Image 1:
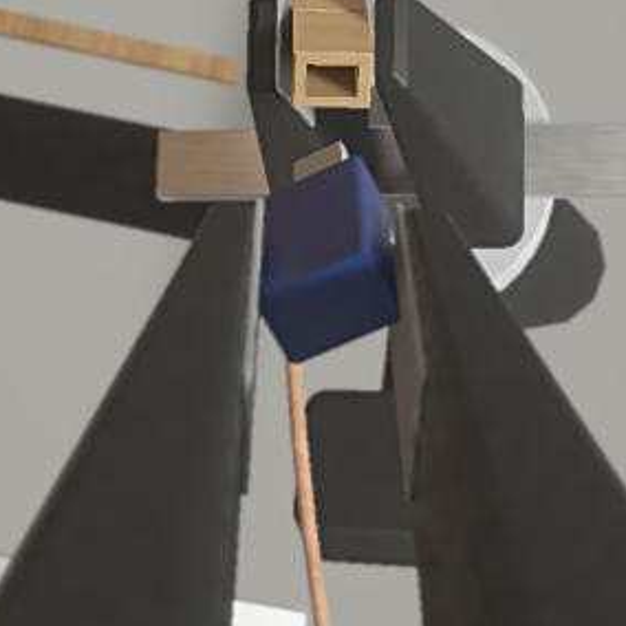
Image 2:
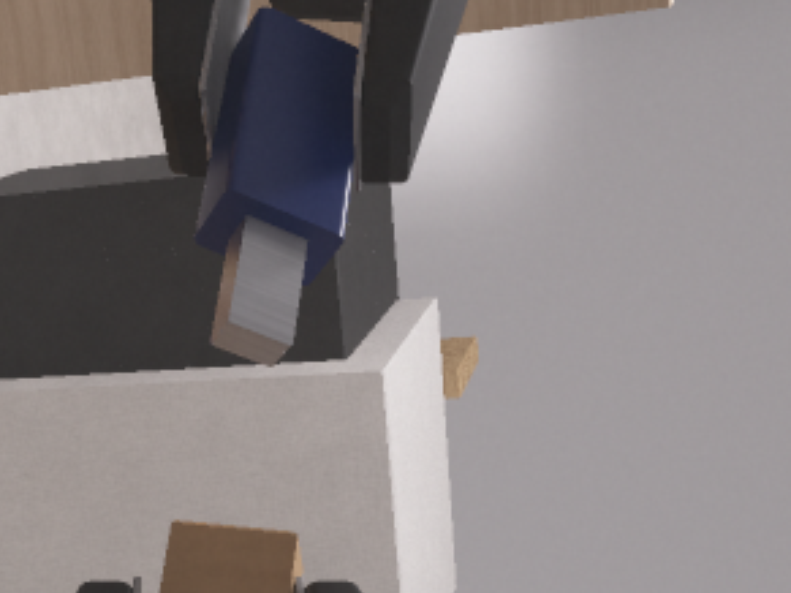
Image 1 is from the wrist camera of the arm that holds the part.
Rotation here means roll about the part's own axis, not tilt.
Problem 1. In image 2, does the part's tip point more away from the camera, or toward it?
toward
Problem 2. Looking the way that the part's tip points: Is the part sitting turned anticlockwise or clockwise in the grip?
anticlockwise
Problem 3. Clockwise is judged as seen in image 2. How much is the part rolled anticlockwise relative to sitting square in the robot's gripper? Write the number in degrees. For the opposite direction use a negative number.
-29
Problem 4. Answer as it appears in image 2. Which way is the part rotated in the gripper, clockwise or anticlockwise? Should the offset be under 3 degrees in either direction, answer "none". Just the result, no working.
clockwise
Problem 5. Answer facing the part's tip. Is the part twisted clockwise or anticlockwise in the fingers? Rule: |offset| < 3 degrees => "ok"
clockwise
